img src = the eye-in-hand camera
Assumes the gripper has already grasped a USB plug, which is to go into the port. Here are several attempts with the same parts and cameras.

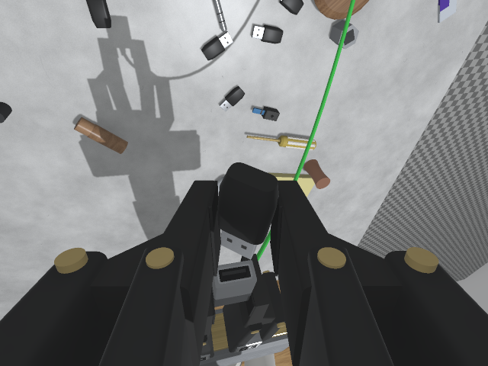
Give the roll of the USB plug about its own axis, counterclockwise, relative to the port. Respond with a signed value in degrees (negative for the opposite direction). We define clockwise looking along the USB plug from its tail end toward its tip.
-38
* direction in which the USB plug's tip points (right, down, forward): [-0.12, 0.70, 0.70]

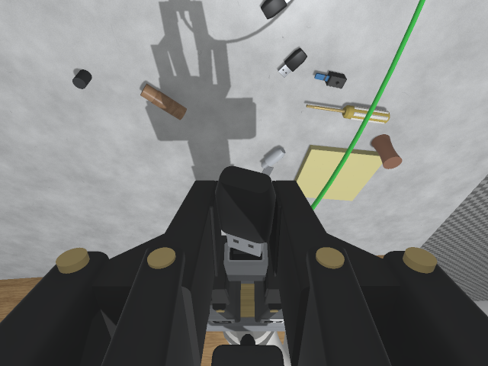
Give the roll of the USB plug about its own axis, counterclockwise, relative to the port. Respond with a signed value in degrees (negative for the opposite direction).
-20
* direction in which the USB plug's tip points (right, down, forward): [0.01, 0.68, 0.74]

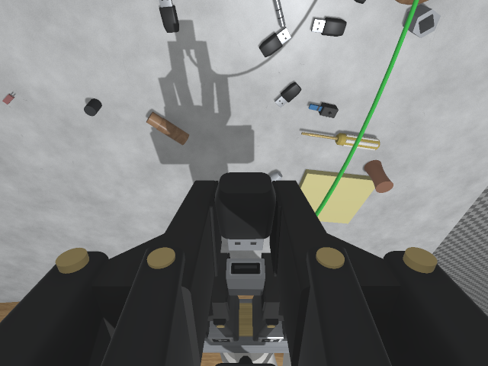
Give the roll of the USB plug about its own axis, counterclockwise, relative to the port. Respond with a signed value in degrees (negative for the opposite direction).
0
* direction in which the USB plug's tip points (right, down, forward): [0.01, 0.64, 0.77]

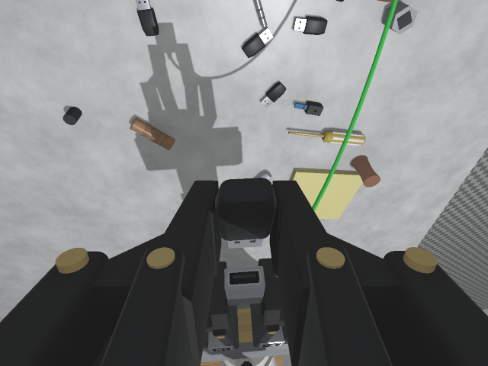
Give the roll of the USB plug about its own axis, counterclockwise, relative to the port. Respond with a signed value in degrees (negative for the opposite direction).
0
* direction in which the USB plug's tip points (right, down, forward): [-0.01, 0.56, 0.83]

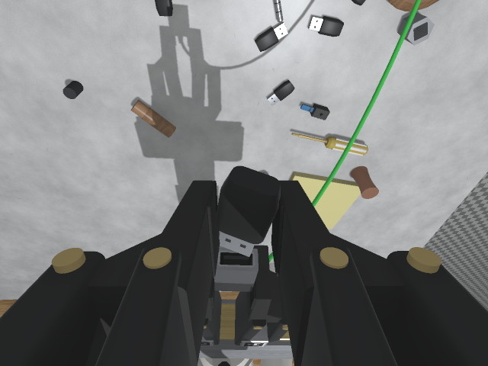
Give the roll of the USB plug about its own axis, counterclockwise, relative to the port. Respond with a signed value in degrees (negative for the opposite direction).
-18
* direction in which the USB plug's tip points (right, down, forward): [-0.17, 0.66, 0.73]

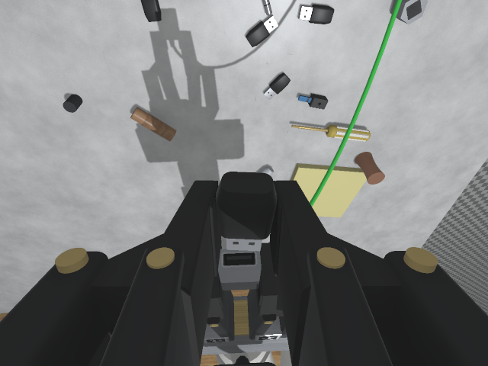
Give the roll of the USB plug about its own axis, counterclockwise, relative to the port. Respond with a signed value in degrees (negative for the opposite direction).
-4
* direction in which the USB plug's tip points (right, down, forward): [-0.03, 0.64, 0.77]

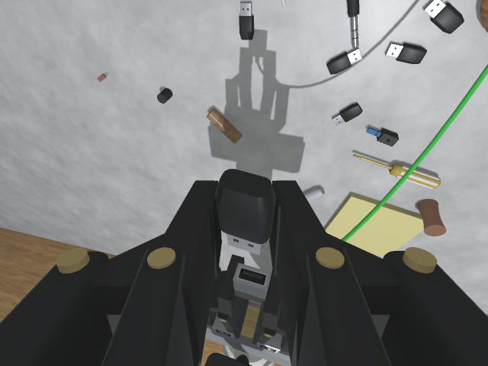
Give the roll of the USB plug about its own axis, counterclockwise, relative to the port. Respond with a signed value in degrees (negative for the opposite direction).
-4
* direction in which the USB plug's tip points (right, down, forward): [0.01, 0.64, 0.77]
